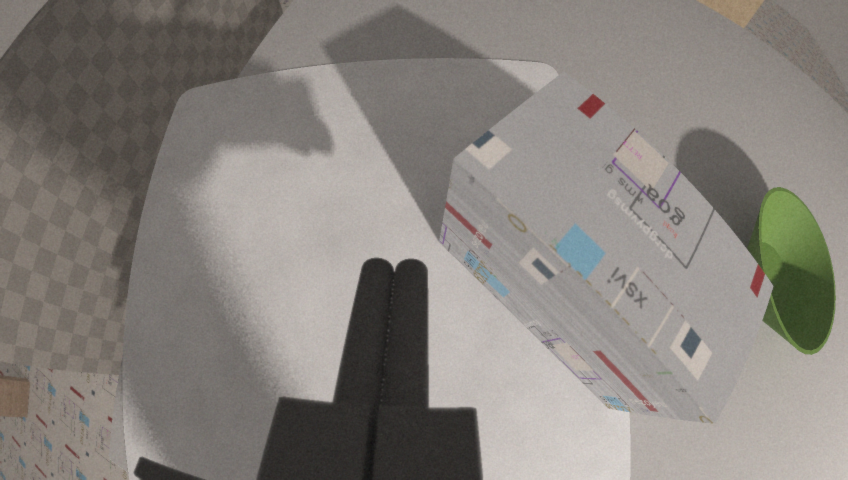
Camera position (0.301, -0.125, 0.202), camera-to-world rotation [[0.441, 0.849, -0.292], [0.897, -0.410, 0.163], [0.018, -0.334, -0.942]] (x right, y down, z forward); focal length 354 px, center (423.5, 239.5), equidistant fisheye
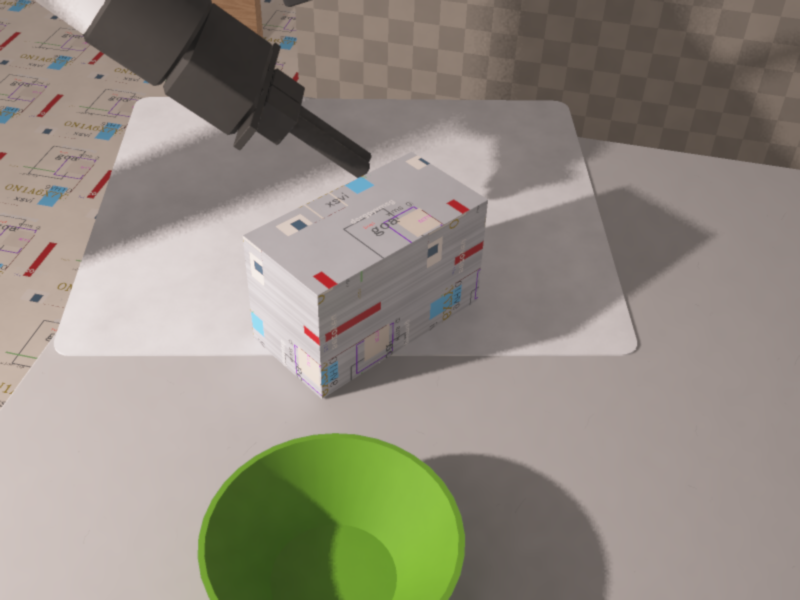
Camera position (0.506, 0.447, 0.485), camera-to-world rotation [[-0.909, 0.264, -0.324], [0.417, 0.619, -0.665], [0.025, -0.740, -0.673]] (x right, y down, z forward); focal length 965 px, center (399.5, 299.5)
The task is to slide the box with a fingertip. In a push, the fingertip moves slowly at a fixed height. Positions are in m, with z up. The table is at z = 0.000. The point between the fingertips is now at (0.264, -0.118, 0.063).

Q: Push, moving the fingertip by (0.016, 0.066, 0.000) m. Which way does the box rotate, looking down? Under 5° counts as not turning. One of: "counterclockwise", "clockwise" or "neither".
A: clockwise

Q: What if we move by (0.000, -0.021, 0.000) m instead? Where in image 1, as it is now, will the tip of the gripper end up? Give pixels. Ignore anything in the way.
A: (347, 292)

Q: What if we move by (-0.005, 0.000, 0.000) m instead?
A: (389, 259)

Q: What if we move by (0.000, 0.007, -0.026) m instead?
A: (412, 278)

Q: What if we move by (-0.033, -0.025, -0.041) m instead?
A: (332, 255)

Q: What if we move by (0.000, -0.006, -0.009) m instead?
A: (384, 281)

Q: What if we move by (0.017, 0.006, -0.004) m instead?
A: (425, 303)
